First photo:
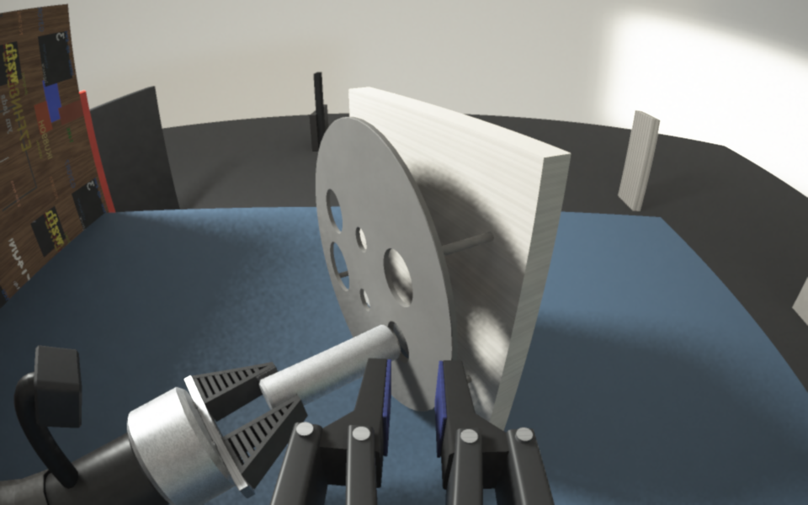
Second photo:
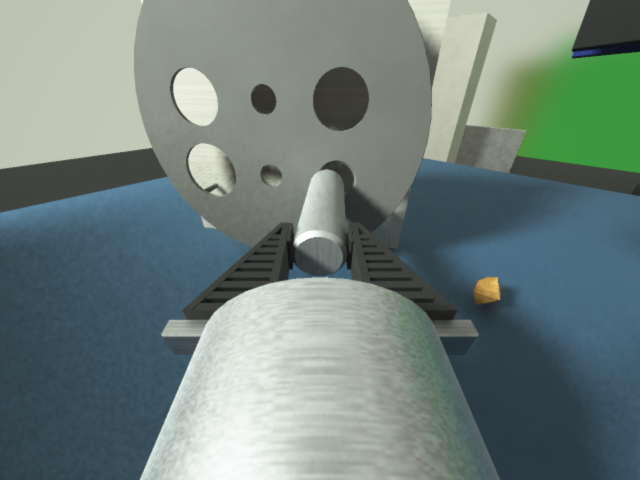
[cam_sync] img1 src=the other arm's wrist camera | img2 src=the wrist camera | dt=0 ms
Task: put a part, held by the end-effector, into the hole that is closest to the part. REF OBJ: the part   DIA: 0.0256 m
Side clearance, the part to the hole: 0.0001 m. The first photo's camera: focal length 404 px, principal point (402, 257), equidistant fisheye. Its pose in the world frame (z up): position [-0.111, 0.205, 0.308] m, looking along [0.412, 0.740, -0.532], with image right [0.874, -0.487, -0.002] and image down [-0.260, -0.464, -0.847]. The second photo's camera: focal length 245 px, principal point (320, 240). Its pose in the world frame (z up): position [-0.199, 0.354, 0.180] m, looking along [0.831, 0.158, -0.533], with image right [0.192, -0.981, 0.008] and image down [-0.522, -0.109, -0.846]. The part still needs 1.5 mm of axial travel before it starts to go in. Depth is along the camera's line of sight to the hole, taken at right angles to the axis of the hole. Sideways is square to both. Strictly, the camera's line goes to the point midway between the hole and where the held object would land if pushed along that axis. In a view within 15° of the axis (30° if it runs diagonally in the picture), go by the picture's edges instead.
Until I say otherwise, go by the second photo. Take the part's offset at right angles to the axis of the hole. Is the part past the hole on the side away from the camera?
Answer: Yes

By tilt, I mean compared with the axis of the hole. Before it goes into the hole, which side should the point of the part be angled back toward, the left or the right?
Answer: It should be angled back toward the right.

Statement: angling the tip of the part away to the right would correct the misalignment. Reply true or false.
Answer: true
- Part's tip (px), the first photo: (391, 340)
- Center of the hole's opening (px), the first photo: (398, 342)
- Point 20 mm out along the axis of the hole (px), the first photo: (370, 352)
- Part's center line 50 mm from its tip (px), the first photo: (326, 372)
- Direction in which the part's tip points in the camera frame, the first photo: [0.80, -0.32, 0.50]
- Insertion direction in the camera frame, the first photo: [0.87, -0.26, 0.41]
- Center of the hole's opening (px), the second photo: (336, 180)
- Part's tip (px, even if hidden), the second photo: (326, 185)
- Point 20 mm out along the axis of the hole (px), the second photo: (332, 189)
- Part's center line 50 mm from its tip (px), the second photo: (323, 214)
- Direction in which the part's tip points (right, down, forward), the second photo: [0.06, -0.53, 0.84]
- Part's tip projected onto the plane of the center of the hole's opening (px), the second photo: (327, 184)
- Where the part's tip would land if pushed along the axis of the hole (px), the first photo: (393, 339)
